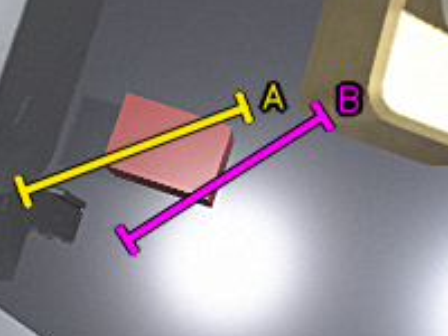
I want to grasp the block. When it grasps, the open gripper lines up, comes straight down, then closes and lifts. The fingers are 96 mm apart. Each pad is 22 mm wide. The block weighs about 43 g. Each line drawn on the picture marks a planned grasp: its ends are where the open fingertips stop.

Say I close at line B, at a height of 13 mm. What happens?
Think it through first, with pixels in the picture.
Open fingertips: (127, 240) and (322, 116)
Way in: clear.
The fingers overlap it by 23 mm from their tips.
They meet a corner or a slope.
That's too steep for friction to hold.
Answer: It slips out as the fingers close.
